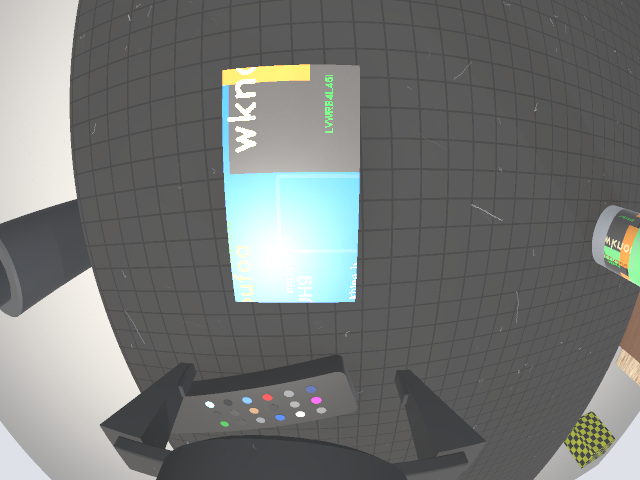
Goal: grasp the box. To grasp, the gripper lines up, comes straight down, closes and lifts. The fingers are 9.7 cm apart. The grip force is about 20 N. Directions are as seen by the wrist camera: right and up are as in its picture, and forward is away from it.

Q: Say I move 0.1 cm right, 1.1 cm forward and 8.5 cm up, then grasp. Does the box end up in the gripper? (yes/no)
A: yes
